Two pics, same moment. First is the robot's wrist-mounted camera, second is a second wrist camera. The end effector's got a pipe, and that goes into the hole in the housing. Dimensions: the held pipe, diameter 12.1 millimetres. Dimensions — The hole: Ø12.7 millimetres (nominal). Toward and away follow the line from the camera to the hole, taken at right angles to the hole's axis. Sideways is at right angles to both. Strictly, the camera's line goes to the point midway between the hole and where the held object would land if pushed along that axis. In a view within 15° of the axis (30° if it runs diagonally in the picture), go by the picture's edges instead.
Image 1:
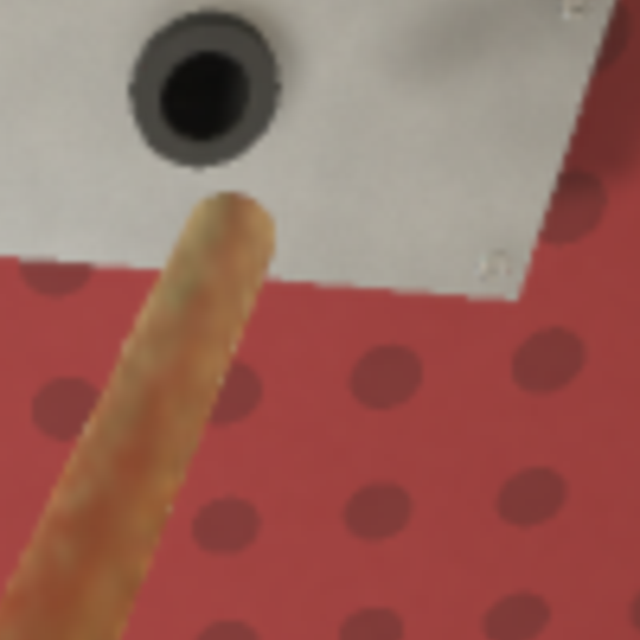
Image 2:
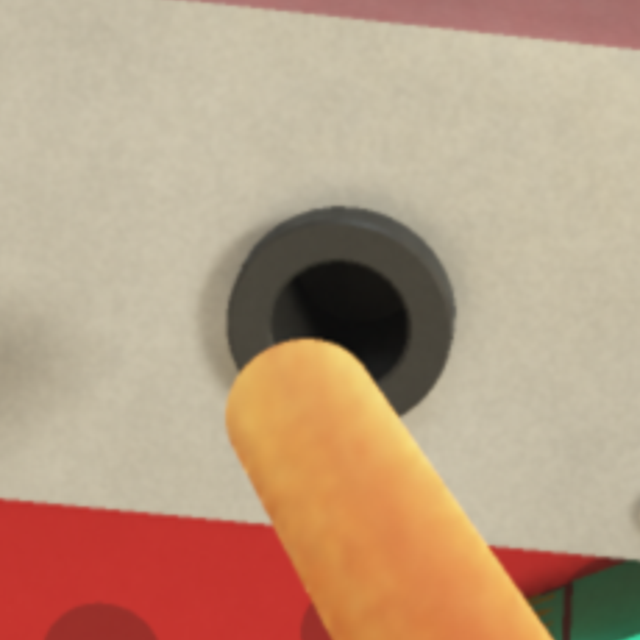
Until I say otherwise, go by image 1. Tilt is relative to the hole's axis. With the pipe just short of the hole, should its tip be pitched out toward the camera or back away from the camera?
Out toward the camera
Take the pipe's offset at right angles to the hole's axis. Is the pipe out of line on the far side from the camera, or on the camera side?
On the far side from the camera, 4.1 mm.
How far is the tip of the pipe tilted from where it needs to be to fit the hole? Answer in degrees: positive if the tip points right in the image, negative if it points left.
+16.8°
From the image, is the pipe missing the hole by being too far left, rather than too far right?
Yes
